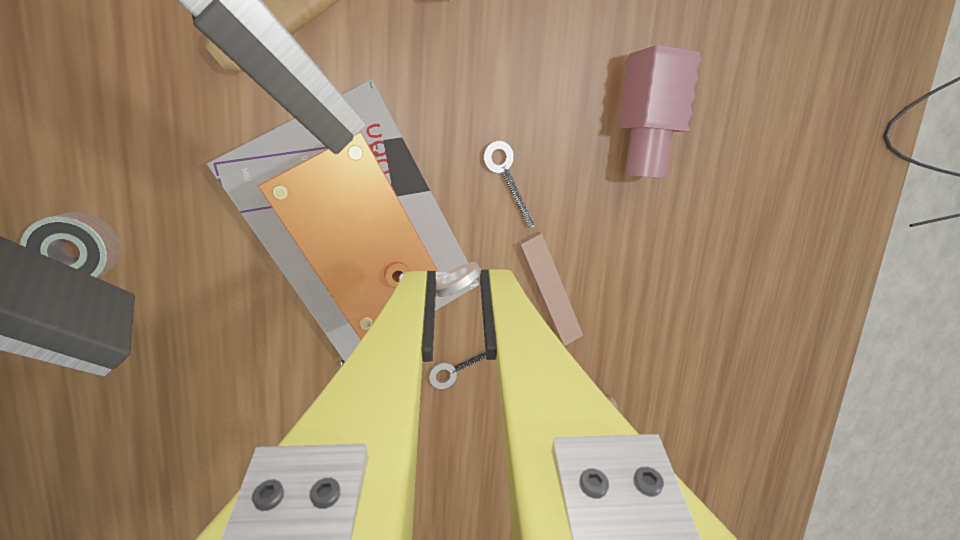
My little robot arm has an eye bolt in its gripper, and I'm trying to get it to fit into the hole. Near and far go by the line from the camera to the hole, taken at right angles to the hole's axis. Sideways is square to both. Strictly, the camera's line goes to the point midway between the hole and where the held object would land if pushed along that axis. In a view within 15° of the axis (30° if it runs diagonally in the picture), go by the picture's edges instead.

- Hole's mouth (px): (398, 276)
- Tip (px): (404, 278)
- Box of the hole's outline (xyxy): [392, 270, 404, 282]
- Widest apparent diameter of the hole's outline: 12 px
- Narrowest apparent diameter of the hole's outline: 12 px
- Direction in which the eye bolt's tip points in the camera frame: [-0.51, 0.01, 0.86]
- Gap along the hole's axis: 20.3 mm
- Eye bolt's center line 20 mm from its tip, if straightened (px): (413, 296)
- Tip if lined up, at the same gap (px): (405, 291)
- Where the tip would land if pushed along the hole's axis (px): (397, 265)
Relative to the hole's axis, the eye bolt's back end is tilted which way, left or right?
Right
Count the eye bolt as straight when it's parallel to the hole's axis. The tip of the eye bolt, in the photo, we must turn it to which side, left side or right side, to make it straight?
right
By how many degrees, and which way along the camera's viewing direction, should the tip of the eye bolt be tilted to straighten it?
7° toward the camera
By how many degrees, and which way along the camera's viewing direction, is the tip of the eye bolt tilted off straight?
7° away from the camera
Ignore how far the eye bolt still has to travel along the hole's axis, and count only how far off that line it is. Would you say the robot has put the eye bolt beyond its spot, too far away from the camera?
No
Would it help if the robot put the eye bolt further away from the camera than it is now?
Yes
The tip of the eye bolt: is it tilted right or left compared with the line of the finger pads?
Left
